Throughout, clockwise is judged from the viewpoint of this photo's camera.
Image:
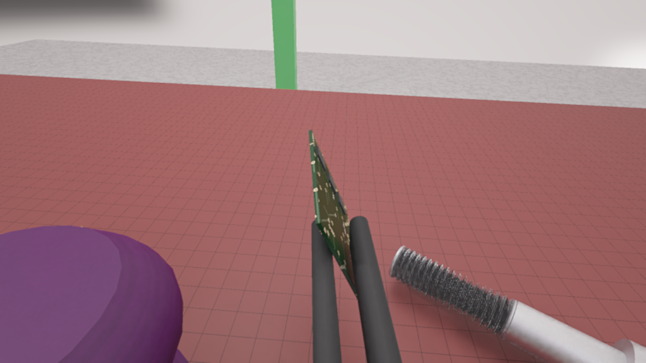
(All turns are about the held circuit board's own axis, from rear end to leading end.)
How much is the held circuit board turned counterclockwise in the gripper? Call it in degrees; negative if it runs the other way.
18.1
